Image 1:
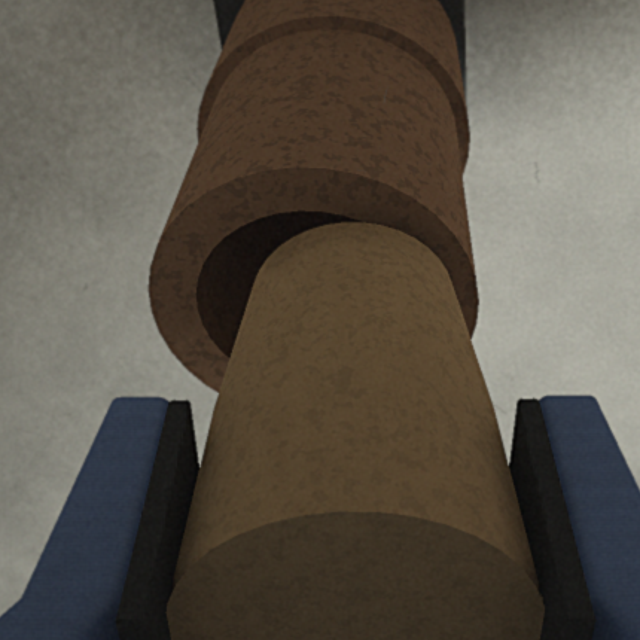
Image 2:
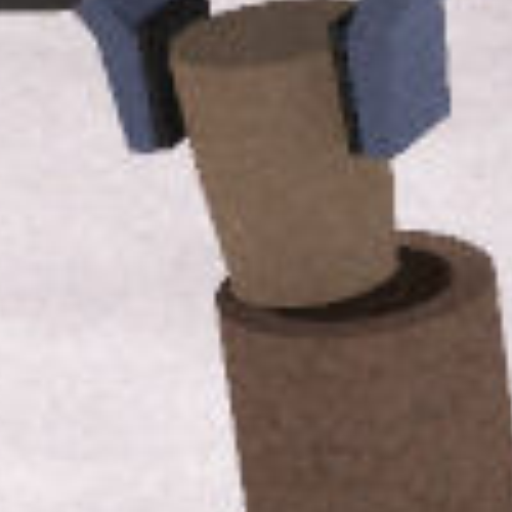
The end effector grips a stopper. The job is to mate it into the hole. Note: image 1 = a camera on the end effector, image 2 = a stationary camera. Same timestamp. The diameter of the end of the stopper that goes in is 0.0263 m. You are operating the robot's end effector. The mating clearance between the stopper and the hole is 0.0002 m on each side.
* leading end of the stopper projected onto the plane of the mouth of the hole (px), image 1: (353, 294)
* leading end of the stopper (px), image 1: (352, 304)
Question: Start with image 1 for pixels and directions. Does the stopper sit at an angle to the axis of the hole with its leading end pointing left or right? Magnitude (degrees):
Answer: 3 deg left
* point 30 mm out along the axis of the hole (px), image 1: (280, 561)
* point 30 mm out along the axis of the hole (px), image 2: (327, 74)
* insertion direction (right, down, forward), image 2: [0.16, 0.94, 0.31]
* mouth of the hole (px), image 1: (312, 306)
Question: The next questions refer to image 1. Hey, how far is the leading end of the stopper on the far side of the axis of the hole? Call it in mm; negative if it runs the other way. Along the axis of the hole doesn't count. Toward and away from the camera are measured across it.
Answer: -2.4
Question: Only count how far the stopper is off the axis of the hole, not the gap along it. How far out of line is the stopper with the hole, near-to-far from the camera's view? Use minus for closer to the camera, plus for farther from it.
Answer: -2.4 mm
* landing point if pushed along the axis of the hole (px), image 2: (316, 285)
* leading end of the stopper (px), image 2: (315, 274)
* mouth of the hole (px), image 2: (354, 283)
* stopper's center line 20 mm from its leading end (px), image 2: (290, 136)
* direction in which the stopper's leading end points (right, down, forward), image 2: [0.20, 0.94, 0.28]
